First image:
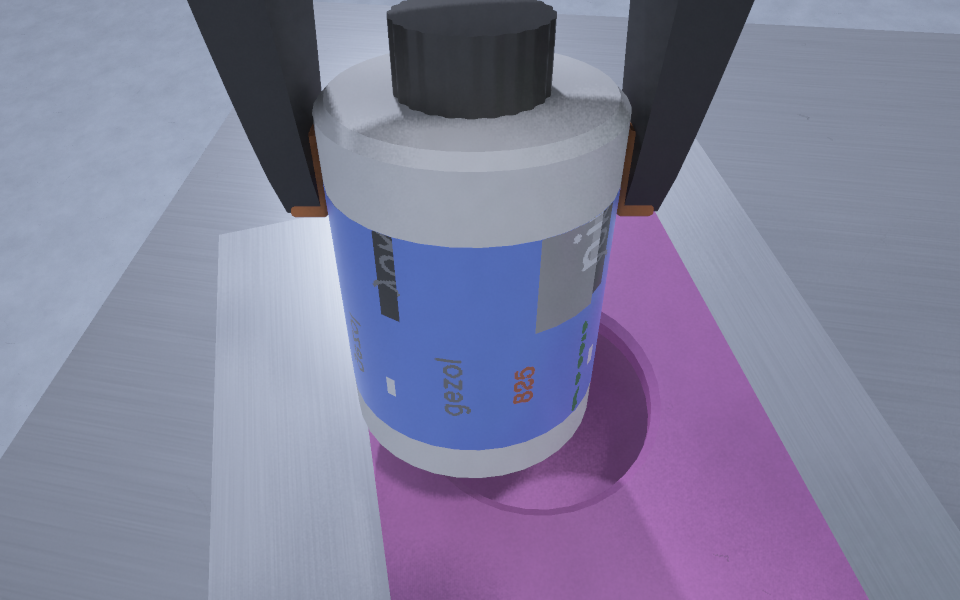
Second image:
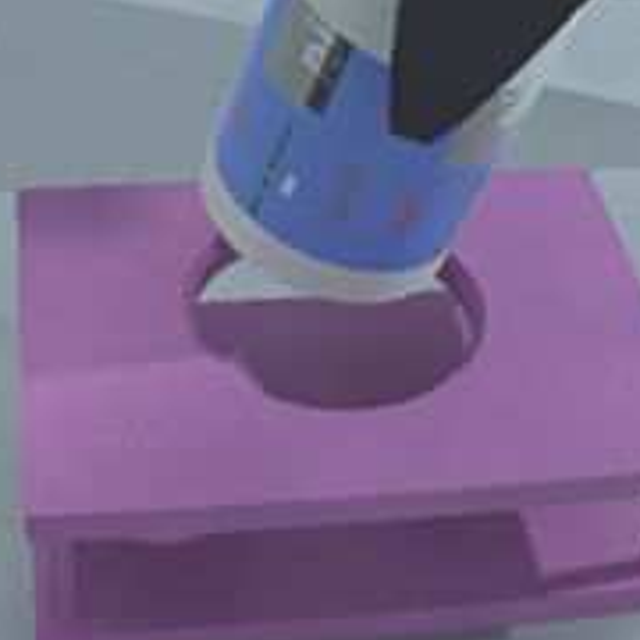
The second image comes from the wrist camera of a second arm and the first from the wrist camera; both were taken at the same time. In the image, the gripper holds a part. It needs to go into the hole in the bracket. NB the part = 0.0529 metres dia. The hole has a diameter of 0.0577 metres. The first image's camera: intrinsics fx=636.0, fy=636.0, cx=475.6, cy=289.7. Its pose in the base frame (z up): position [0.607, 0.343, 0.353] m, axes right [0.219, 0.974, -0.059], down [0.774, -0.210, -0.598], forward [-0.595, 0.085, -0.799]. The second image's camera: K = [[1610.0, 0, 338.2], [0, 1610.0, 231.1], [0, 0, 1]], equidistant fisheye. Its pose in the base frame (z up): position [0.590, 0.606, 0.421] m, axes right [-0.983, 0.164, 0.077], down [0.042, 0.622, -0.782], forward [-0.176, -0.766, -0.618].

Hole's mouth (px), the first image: [535, 391]
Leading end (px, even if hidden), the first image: [473, 388]
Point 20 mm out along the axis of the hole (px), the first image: [536, 350]
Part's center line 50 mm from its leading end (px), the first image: [472, 202]
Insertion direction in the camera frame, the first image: [0.06, 0.60, 0.80]
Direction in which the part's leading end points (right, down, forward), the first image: [0.00, 0.79, 0.61]
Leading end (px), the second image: [321, 212]
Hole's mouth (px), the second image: [334, 303]
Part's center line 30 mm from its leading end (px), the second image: [373, 104]
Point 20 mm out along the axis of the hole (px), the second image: [342, 225]
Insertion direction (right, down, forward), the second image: [-0.08, 0.78, 0.62]
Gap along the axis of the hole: 11 mm
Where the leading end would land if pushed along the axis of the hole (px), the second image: [317, 254]
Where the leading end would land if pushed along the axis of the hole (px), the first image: [476, 409]

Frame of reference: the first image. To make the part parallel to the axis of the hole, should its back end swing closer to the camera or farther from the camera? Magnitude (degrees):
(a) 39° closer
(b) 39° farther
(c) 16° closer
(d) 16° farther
c

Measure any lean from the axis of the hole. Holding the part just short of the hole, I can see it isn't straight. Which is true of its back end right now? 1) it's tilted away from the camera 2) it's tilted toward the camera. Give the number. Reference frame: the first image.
1

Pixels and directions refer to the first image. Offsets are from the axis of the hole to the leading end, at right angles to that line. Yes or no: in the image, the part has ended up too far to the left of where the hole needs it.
Yes

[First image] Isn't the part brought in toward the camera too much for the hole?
Yes

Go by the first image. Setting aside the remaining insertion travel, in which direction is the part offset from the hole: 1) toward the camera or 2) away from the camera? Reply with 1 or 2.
1

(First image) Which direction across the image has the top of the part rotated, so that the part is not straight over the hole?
Right

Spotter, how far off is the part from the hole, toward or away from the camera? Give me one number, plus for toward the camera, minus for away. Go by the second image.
-15 mm
